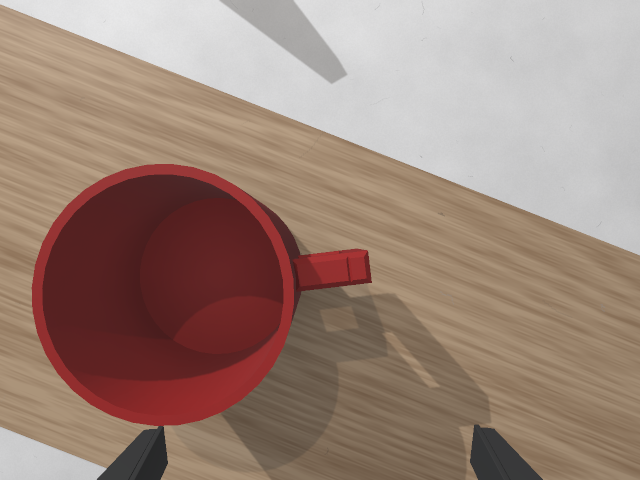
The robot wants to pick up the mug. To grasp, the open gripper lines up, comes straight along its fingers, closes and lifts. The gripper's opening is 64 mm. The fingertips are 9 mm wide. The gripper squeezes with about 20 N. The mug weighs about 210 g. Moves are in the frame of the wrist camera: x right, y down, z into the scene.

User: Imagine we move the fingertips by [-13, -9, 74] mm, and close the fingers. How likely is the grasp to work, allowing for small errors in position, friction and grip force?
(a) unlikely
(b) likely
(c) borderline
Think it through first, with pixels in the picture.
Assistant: Open fingertips: [206, 324] and [367, 323]
Their height above the table: 50 mm
Way in: clear.
The fingers overlap it by 28 mm from their tips.
Width at the pads: 10 mm
Once gripped, the pads press on it head-on.
Weight: about 210 g
Center of mass: [215, 279]
The pads can hold that.
Answer: b

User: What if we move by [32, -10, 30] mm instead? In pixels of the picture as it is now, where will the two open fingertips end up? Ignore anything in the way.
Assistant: [319, 352] and [542, 352]

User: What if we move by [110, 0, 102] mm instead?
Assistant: [486, 331] and [623, 331]

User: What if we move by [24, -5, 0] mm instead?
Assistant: [280, 422] and [585, 421]
